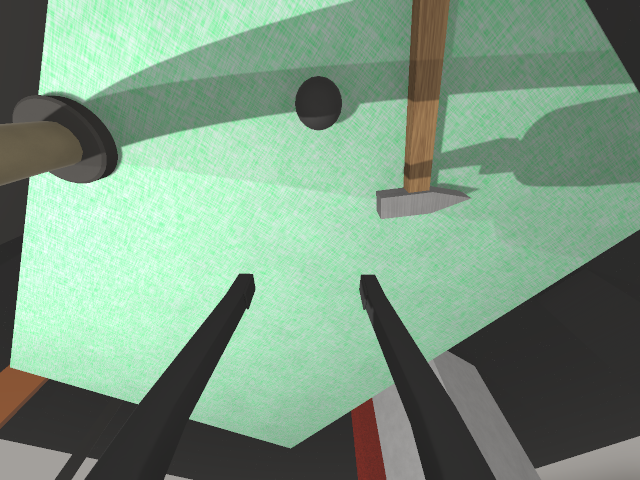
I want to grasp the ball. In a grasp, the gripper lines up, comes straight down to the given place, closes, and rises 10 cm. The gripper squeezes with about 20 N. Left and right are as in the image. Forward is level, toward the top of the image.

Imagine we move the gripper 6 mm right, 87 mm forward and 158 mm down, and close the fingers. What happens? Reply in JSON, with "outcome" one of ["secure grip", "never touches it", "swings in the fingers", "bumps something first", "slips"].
{"outcome": "secure grip"}
